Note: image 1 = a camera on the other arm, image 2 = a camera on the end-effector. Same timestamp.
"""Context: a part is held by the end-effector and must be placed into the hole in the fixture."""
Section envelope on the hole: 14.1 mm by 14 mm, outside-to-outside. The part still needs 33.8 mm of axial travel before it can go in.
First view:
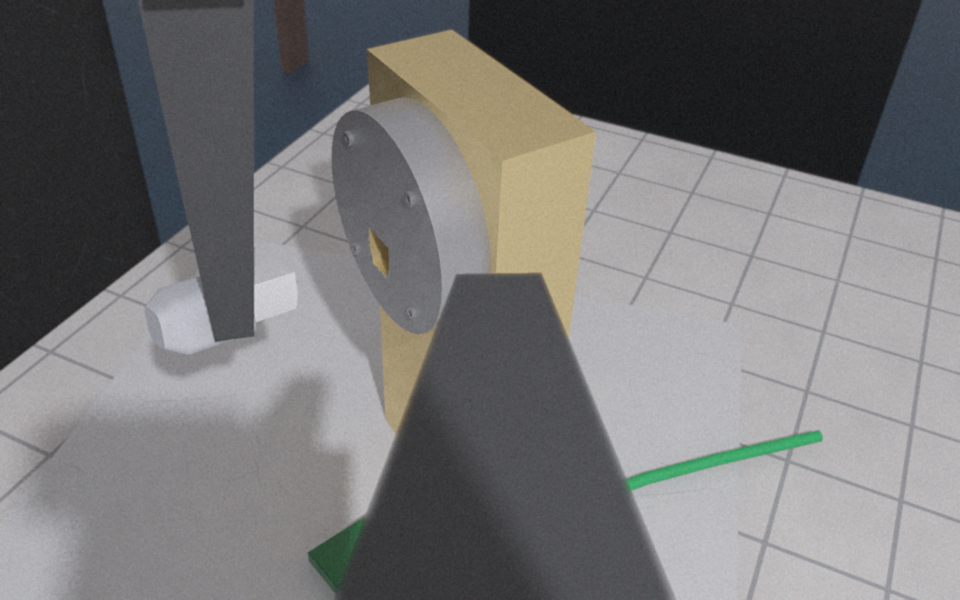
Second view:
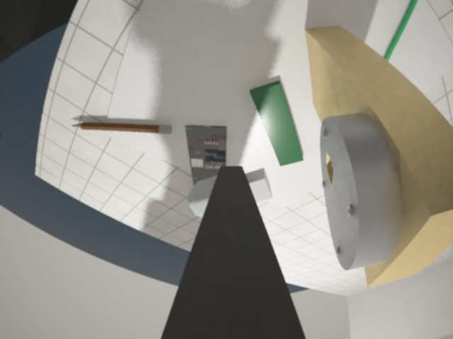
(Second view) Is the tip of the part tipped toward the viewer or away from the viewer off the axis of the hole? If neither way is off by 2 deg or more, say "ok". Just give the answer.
ok

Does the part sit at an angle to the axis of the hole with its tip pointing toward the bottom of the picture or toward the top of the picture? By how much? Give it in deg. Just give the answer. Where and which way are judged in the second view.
Up, 9.1 deg

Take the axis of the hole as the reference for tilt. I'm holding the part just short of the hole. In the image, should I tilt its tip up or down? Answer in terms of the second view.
Down

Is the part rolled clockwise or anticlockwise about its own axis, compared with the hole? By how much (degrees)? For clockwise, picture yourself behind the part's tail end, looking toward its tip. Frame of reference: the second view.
Anticlockwise, 14.4 deg

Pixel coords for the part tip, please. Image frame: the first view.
(287, 285)

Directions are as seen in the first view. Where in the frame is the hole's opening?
(379, 254)

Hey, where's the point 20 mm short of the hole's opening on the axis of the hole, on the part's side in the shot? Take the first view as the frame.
(325, 272)

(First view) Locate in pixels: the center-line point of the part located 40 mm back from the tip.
(168, 323)

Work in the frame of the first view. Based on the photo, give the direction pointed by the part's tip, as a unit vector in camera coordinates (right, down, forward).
[0.77, -0.29, 0.57]

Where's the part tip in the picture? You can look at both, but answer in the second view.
(267, 180)

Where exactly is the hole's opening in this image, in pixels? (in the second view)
(329, 169)

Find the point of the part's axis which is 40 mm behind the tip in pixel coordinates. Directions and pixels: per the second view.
(200, 201)

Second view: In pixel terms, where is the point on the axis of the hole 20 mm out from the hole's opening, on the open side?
(293, 174)

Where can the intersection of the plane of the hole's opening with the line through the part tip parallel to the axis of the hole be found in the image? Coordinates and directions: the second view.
(330, 171)

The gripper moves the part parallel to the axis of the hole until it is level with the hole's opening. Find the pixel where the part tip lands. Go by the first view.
(380, 253)

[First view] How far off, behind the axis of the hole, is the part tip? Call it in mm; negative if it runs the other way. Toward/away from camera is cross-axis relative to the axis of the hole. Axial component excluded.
-1.4

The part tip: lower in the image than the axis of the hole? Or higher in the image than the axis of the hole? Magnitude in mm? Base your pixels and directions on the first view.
Higher, 0.1 mm
